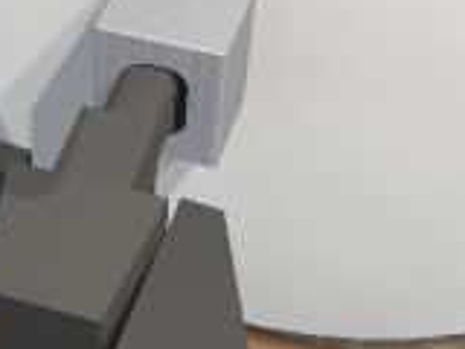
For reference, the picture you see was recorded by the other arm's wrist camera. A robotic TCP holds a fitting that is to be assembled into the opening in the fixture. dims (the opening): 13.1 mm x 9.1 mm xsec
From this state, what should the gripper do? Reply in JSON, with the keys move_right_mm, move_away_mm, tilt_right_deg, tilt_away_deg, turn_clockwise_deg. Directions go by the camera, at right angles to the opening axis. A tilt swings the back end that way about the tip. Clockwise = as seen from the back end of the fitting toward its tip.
{"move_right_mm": 1.3, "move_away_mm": 0.7, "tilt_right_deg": -2, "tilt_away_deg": -1, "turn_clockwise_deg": 0}
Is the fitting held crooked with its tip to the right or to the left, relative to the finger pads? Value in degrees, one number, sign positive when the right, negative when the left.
-1.2
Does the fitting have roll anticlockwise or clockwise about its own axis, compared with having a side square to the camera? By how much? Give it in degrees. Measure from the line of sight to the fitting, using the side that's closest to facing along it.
15.2 degrees anticlockwise
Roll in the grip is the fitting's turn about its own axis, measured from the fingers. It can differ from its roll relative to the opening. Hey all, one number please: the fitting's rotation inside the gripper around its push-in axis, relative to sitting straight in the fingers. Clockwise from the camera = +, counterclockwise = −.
-4.7°
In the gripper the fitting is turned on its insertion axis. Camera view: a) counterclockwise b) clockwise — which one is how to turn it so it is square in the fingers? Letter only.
b
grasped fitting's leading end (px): [148, 94]
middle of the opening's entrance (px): [155, 99]
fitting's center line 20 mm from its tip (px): [108, 186]
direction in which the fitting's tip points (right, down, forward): [0.41, -0.68, 0.60]
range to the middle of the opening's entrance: 21.4 cm
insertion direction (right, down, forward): [0.43, -0.66, 0.62]
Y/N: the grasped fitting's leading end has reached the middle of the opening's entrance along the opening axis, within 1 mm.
yes
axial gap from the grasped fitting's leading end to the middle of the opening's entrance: 0.4 mm
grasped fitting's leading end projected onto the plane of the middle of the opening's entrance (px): [149, 93]
